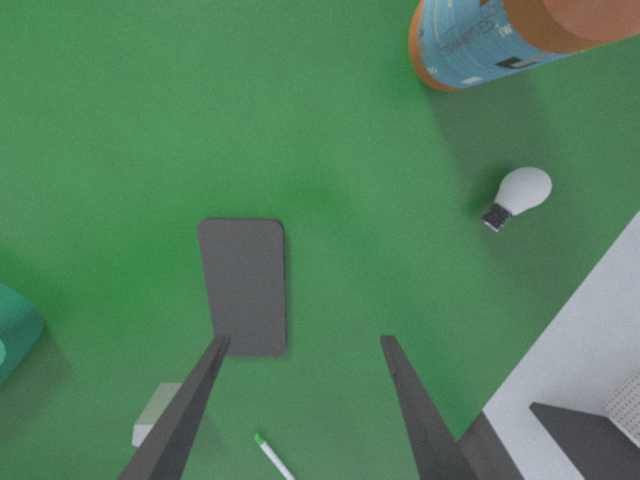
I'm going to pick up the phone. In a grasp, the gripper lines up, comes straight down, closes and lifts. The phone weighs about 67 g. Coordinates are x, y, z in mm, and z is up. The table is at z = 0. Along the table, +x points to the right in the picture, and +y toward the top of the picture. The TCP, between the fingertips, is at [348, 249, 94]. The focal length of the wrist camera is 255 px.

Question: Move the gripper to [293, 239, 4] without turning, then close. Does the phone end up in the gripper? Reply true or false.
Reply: true
